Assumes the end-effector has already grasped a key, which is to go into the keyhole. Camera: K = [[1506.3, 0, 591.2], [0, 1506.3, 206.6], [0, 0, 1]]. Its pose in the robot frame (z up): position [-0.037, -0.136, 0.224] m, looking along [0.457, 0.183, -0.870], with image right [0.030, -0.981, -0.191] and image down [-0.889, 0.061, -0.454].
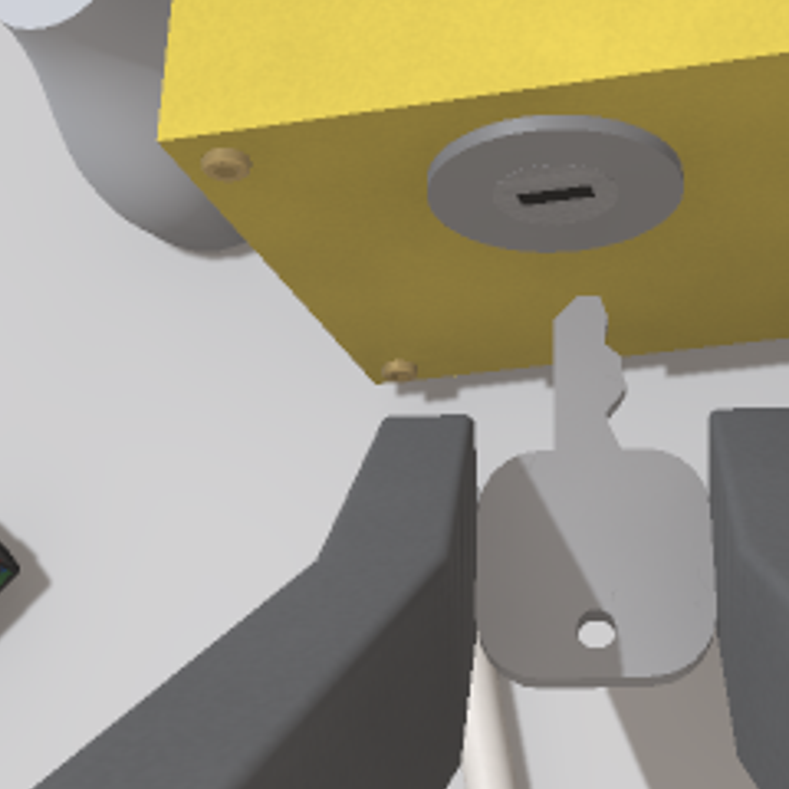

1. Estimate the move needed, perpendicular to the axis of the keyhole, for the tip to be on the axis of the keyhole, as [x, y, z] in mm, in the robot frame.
[-0.1, 1.3, 11.2]

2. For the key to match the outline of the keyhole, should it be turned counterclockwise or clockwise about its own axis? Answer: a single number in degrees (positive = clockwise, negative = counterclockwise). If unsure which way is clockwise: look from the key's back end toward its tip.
-11

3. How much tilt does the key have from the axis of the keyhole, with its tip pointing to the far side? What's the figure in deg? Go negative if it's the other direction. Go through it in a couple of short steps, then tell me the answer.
If it were straight, the key would be seen about 66° from end-on
It's seen about 60° from end-on
Its back end leans 66 - 60 = 6° to the near side, so its tip points to the far side
Final answer: 6

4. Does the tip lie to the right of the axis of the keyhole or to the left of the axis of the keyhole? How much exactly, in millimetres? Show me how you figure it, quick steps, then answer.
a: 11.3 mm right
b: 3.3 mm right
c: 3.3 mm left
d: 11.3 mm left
Tip at (589, 301), keyhole at (555, 195)
Gap along the axis ≈ 8.3 mm
Pushed straight in, it lands at (586, 237)
Its miss has a component of 28.7 px right
Scale that way ≈ 8.65 px/mm
Offset = 28.7 / 8.65 = 3.3 mm
Final answer: b

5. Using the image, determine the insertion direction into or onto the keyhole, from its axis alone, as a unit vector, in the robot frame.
[1.00, 0.07, 0.00]

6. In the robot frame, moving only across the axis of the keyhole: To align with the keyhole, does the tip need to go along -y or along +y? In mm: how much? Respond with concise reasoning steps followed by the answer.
Move right ≈ -3.3 mm, along [0.07, -0.98, -0.18]
Move to the far side ≈ -10.8 mm, along [-0.01, 0.18, -0.98]
y: -3.3 × -0.98 + -10.8 × 0.18 = 1.3 mm
Final answer: 1.3 mm +y

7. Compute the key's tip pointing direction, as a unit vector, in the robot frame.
[0.99, 0.07, -0.10]

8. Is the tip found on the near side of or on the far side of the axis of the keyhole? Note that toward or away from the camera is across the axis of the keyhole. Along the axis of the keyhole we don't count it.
Far side

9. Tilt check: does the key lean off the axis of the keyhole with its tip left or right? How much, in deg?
1° right

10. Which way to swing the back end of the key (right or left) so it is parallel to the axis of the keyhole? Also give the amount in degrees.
1° right
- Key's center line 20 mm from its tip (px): (592, 460)
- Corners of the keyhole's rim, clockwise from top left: (516, 194), (590, 184), (595, 196), (521, 206)
